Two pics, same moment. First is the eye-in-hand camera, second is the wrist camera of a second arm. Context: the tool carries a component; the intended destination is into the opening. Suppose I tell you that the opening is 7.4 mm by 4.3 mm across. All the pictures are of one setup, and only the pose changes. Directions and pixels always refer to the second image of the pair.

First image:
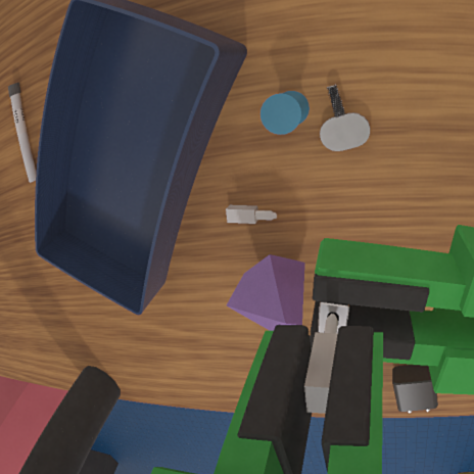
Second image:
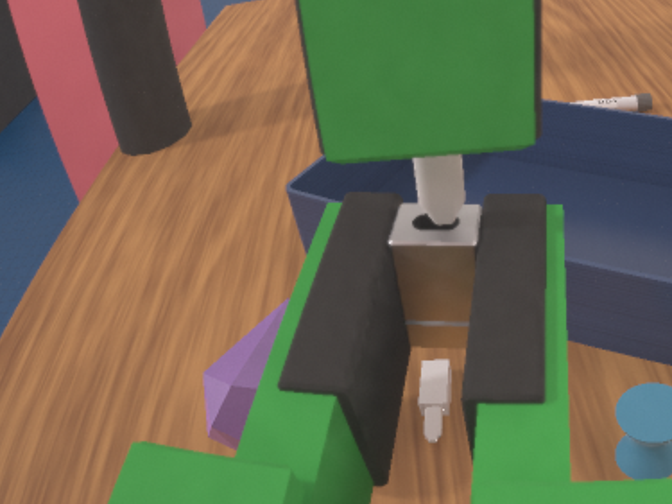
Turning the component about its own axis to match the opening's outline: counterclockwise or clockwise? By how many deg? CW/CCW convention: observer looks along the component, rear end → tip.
clockwise, 5 degrees

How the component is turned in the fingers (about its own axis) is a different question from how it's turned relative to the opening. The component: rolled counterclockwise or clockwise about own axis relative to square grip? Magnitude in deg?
clockwise, 4 degrees
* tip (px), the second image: (444, 221)

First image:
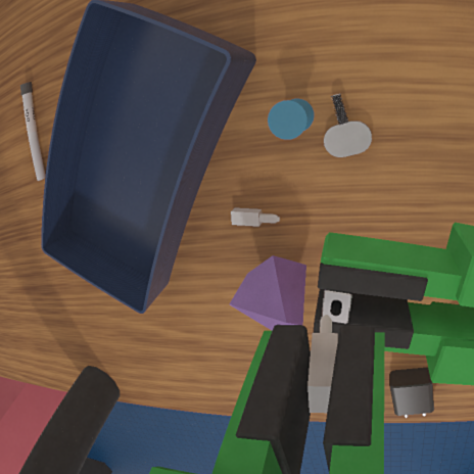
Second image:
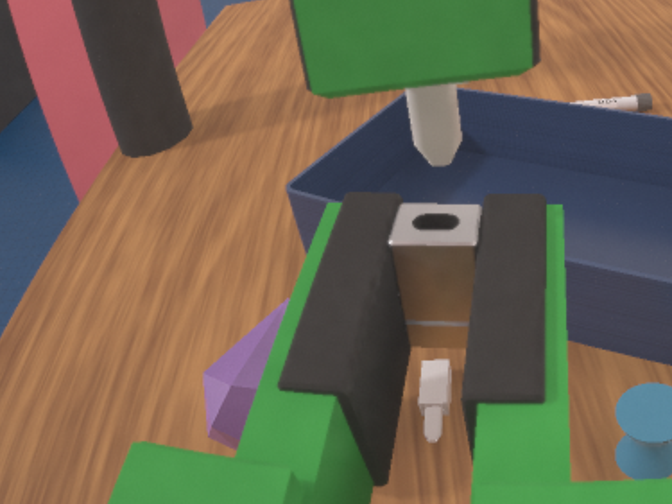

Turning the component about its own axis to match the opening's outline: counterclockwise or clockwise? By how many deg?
clockwise, 5 degrees

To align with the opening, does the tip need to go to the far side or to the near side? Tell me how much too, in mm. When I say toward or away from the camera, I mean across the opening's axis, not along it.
near side, 2 mm

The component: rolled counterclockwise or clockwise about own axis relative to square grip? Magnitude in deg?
clockwise, 5 degrees
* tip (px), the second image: (440, 162)

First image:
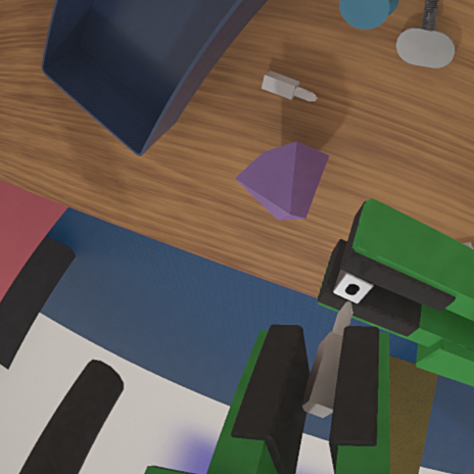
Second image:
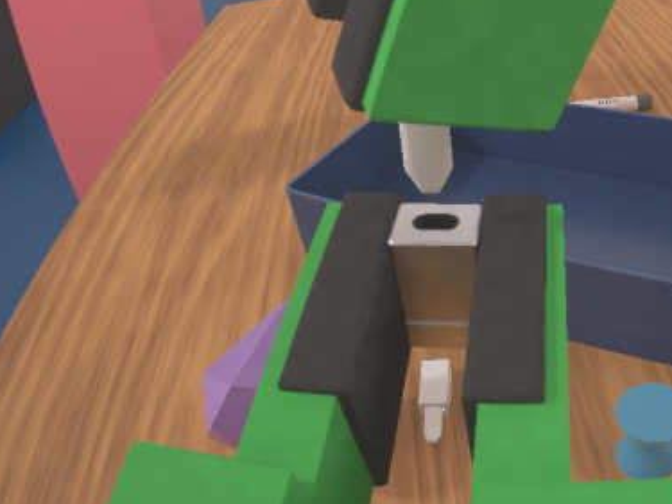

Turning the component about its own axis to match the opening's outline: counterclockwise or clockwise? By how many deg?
0 degrees

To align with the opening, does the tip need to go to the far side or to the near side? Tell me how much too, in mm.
0 mm

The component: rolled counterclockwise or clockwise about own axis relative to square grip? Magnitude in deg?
clockwise, 27 degrees
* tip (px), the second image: (431, 189)

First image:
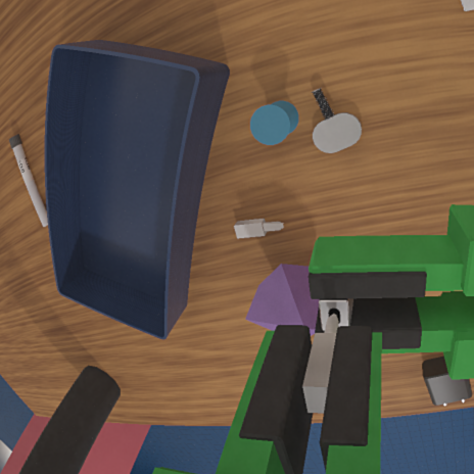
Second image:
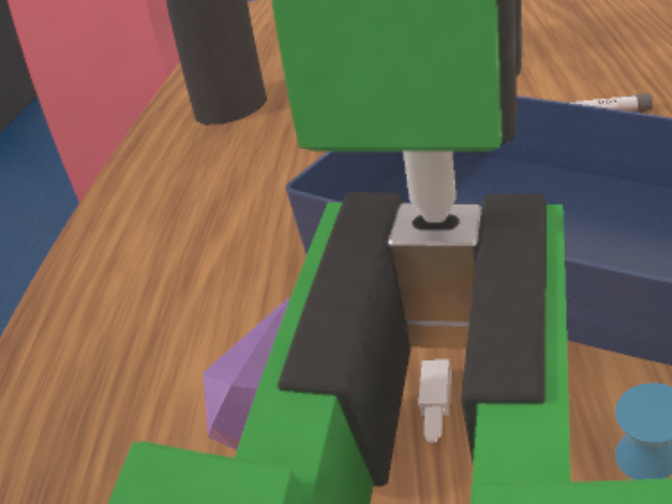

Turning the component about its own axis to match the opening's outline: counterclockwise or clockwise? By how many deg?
0 degrees

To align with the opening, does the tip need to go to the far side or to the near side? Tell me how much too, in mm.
0 mm

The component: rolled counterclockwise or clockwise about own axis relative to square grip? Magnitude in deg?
0 degrees
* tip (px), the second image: (435, 218)

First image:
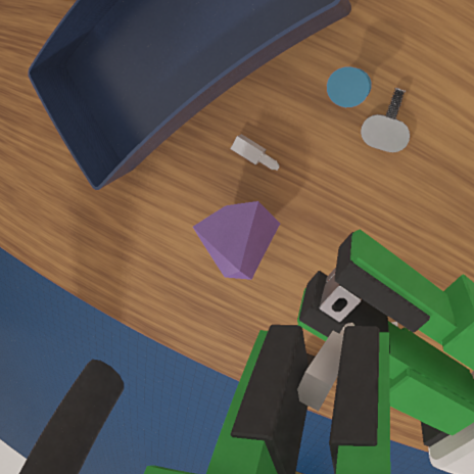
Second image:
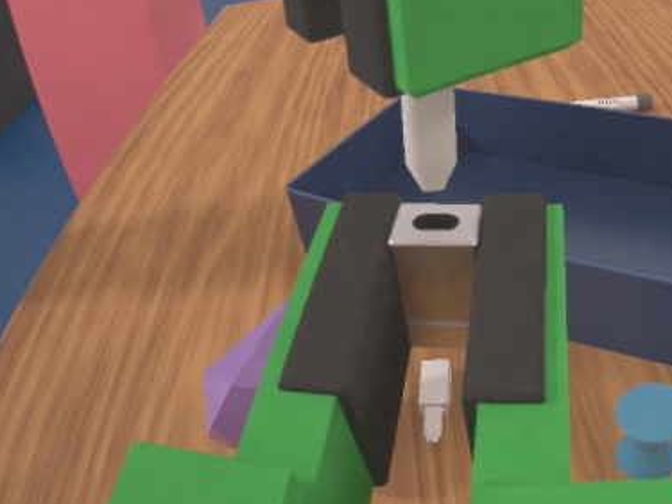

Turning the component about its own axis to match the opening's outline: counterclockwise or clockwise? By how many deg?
clockwise, 16 degrees

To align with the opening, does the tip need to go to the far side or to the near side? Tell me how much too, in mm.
far side, 6 mm

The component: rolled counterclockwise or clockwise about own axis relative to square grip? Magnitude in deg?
clockwise, 25 degrees
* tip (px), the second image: (433, 188)
